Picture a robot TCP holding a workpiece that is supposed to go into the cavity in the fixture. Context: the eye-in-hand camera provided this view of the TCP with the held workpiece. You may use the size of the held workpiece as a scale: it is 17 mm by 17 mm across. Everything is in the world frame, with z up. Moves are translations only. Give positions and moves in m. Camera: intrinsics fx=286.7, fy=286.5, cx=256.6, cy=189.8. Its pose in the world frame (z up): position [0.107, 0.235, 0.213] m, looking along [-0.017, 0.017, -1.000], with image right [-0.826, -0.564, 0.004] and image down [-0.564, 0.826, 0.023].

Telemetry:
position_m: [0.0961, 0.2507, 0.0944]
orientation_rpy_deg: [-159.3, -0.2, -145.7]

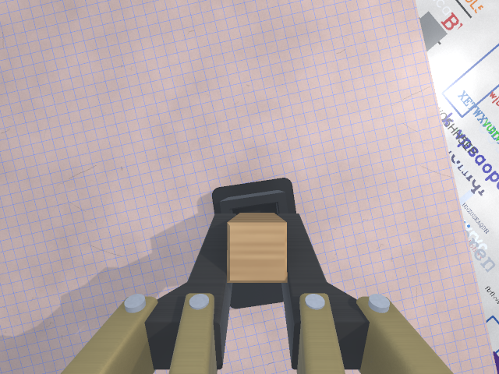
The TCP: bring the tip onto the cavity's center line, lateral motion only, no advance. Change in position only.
[-0.0006, 0.0007, 0.0000]
